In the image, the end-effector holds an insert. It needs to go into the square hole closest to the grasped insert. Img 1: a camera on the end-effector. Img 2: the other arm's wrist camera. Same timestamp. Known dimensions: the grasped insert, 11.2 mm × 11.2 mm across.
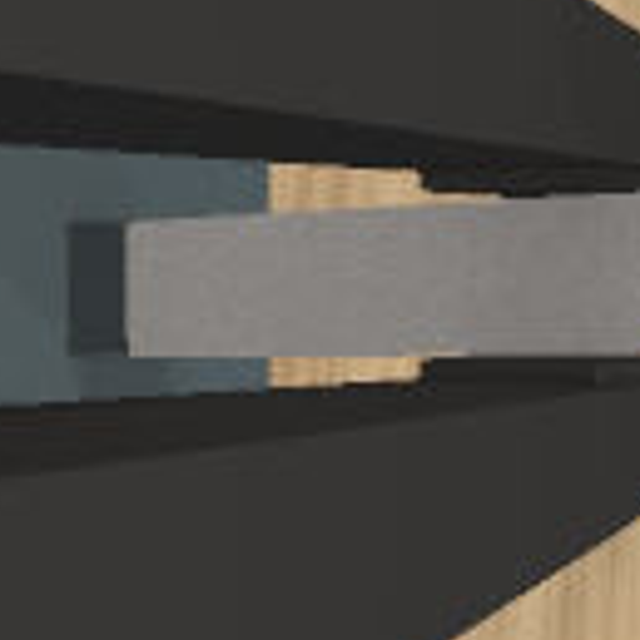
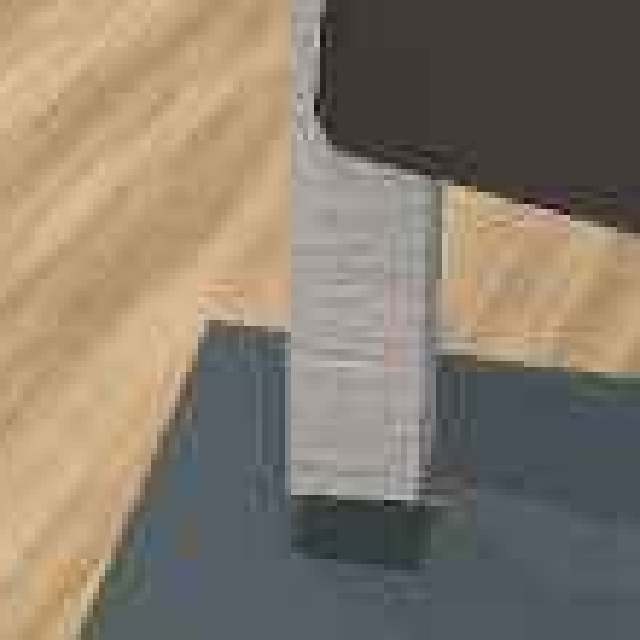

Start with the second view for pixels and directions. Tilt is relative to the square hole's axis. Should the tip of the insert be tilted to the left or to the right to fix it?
The tip should be tilted to the left.
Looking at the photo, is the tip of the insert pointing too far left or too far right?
It's pointing too far right.
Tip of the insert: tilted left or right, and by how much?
Right by 4.2°
